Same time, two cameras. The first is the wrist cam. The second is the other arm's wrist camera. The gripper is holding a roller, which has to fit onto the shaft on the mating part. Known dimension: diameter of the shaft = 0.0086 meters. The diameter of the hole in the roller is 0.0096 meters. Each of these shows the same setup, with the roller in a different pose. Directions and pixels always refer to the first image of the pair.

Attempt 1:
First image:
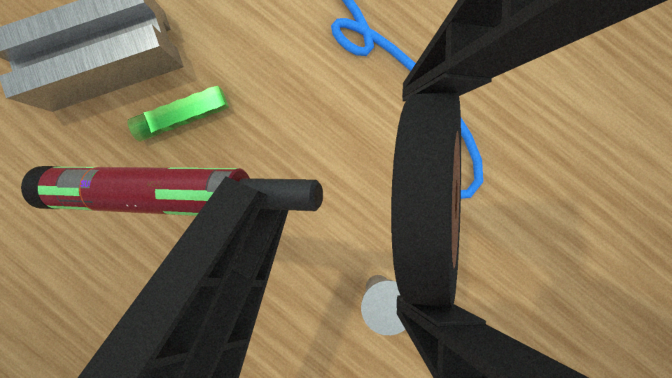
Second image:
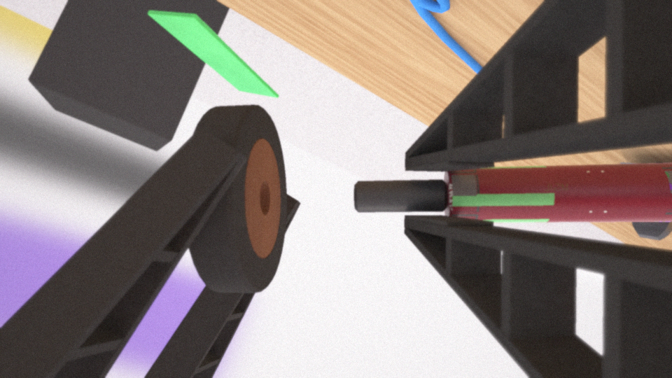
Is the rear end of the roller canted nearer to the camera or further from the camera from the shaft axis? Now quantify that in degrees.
0 deg
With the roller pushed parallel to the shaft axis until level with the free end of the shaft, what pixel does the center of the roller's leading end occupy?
(318, 195)

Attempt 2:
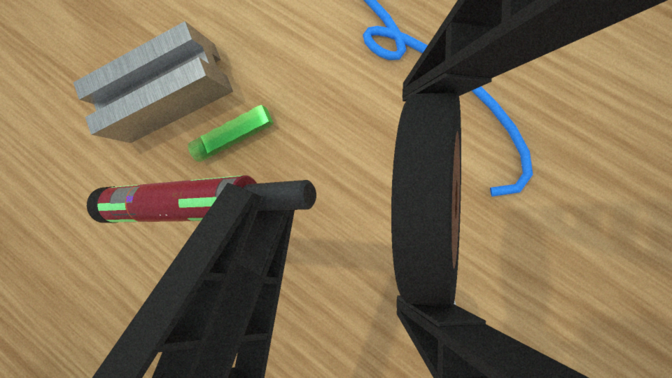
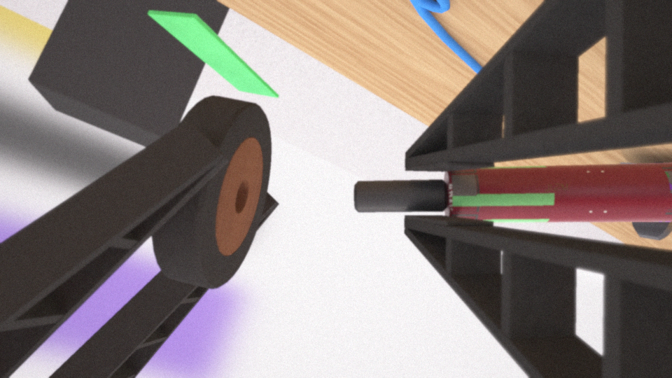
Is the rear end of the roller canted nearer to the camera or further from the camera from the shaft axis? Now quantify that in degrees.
12 deg further
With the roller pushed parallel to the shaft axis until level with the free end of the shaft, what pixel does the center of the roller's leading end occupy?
(310, 202)

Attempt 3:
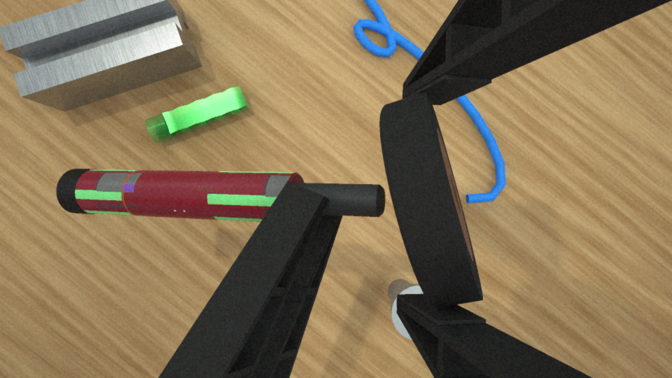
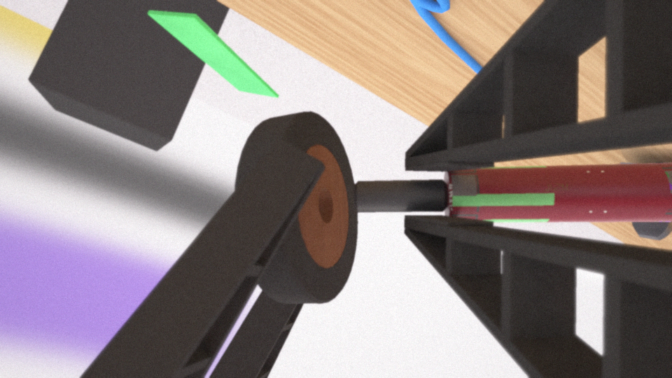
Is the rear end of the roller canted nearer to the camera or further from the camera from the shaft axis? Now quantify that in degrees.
1 deg nearer
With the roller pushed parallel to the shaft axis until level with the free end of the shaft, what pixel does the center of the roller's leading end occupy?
(381, 203)

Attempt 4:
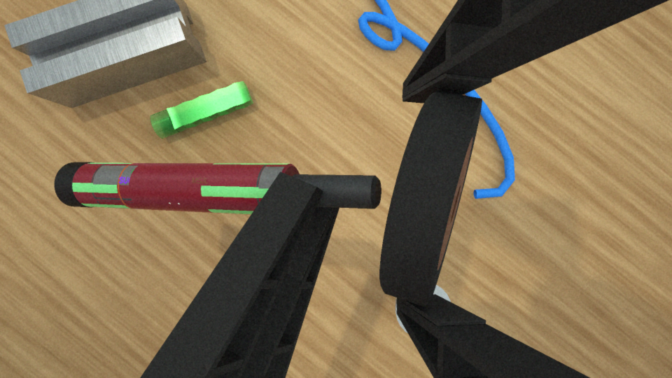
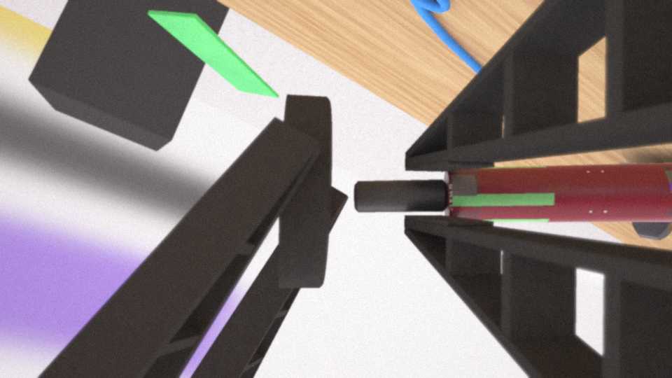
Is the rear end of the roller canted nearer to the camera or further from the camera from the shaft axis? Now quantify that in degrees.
0 deg
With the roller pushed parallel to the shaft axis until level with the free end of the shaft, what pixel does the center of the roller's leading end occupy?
(379, 192)
